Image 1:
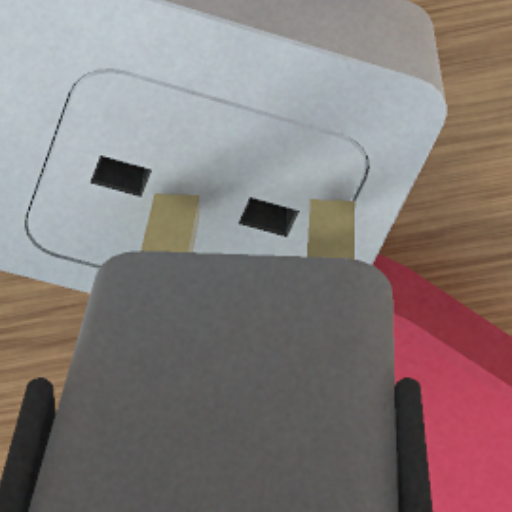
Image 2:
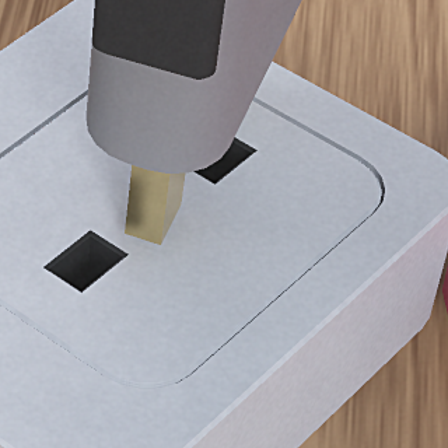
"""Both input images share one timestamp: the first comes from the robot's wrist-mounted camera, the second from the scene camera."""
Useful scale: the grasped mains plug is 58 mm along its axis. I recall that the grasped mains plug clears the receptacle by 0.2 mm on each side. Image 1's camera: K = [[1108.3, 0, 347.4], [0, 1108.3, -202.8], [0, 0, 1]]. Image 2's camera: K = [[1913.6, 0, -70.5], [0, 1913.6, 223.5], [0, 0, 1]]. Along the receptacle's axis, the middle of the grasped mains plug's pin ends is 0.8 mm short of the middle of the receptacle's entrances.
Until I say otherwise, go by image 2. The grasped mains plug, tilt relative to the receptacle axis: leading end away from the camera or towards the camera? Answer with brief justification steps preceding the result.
If it were straight, the grasped mains plug would be seen about 48° from end-on
It's seen about 45° from end-on
Its rear end leans 48 - 45 = 3° towards the camera, so its leading end points away from the camera
Answer: Away
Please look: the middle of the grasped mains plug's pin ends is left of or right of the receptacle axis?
Right
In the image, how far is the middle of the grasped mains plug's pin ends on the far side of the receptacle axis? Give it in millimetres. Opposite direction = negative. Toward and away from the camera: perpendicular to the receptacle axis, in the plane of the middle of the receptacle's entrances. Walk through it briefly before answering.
Image 2: leading end at (187, 154), receptacle at (153, 207)
Image 1: leading end at (255, 205), receptacle at (195, 197)
Let g be the gap along the axis, d the offset away from image 2's camera, and s the offset to the right in image 2
s ≈ 2.9 mm
In image 2 it looks 6.1 mm out along the axis: 0.72 g + 0.69 d - 0.01 s = 6.1
In image 1 it looks 0.3 mm out along the axis: 0.68 g - 0.28 d + 0.68 s = 0.3
Solving: g = 0.8 mm, d = 8.0 mm
Answer: +8.0
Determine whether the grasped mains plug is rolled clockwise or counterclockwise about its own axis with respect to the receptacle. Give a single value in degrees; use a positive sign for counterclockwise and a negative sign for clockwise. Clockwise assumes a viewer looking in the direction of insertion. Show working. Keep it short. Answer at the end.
Across its leading end, its midline runs from (169, 149) to (204, 159)
Matched to the receptacle, that would run from (173, 145) to (202, 163)
So it's rolled about 19° counterclockwise
Answer: +19
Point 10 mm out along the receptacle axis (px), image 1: (188, 250)
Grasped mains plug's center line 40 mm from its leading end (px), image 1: (220, 475)
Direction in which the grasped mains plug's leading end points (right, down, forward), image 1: [0.02, -0.40, 0.92]
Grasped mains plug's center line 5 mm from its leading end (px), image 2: (191, 121)
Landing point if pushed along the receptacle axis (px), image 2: (186, 159)
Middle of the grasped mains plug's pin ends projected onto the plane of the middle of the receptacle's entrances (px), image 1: (255, 201)
